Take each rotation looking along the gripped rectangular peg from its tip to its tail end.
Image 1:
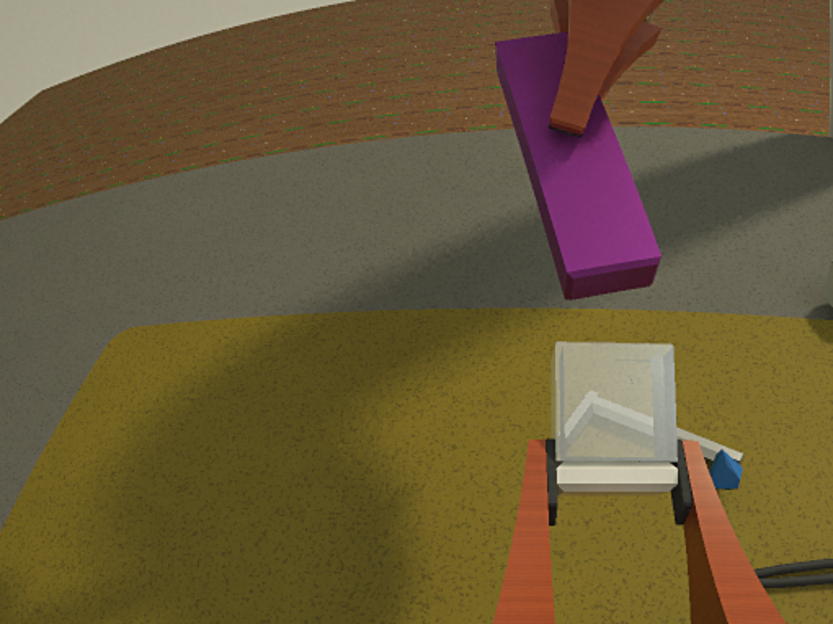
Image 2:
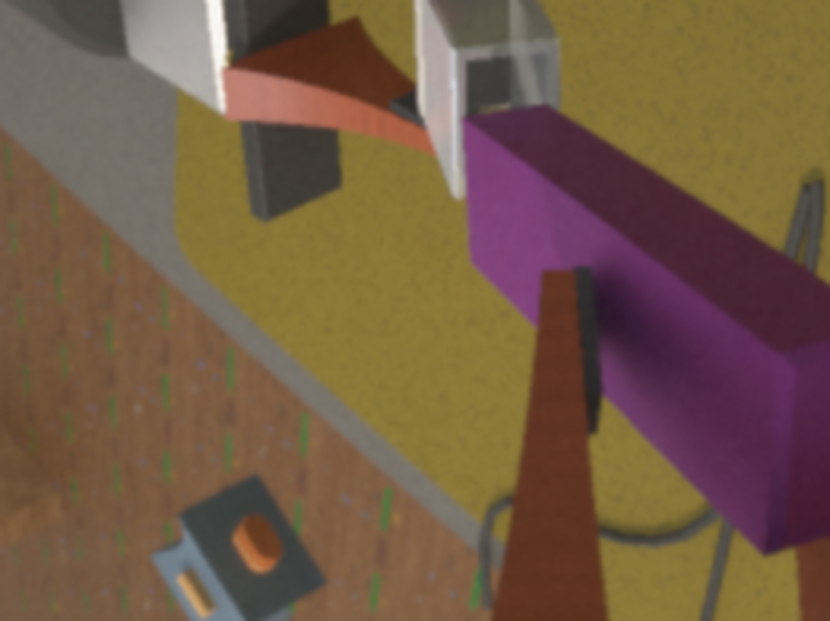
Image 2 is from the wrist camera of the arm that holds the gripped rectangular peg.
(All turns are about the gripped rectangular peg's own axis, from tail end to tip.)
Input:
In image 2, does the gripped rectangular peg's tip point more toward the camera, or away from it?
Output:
Away

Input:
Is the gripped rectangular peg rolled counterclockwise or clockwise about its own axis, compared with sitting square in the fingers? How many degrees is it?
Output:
2 degrees clockwise
